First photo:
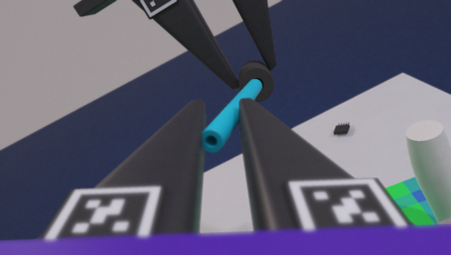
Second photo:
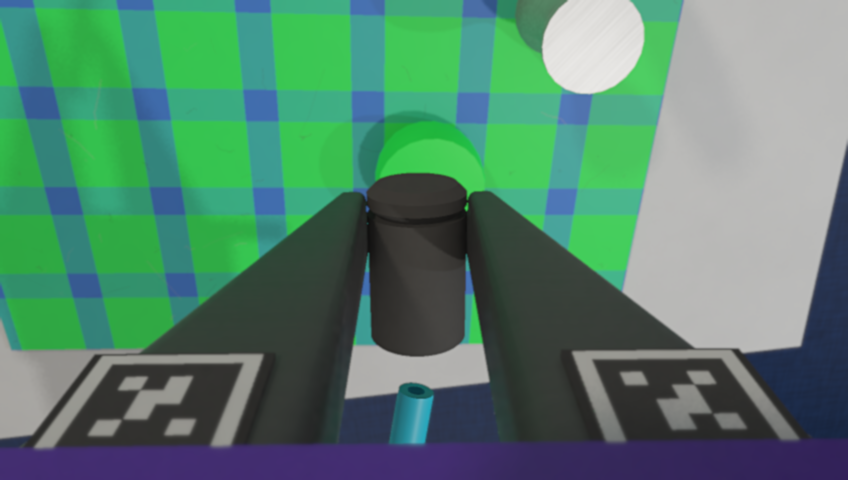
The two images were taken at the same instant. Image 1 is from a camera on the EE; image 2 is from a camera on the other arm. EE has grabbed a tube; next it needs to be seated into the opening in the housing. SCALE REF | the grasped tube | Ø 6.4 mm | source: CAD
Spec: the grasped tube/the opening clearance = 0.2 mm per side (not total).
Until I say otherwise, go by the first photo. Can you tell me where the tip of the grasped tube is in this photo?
[254, 86]

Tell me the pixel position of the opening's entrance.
[256, 84]

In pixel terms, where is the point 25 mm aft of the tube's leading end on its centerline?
[245, 98]

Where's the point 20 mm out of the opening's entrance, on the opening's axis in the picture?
[258, 93]

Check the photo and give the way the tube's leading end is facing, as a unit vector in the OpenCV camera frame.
[0.22, -0.29, 0.93]

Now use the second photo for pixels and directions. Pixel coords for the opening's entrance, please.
[418, 334]

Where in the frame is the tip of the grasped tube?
[416, 390]

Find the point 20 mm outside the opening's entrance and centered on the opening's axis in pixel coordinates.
[418, 429]

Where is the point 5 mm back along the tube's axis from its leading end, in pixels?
[411, 415]

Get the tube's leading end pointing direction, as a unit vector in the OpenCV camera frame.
[0.16, -0.96, -0.24]

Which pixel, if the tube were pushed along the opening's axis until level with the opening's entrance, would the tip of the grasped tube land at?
[415, 339]

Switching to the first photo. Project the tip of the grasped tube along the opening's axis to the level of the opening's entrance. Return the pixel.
[254, 82]

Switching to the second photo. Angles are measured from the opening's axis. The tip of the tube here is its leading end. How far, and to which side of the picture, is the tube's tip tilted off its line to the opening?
10° to the right

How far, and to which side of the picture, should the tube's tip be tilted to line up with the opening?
10° to the left

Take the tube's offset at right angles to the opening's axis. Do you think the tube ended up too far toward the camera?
Yes

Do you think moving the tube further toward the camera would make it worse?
Yes

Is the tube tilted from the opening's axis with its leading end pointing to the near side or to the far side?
Far side

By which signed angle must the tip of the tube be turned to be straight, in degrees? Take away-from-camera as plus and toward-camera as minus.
-5°

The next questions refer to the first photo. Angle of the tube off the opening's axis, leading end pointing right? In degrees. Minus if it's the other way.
11

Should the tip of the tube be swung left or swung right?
It should be swung left.
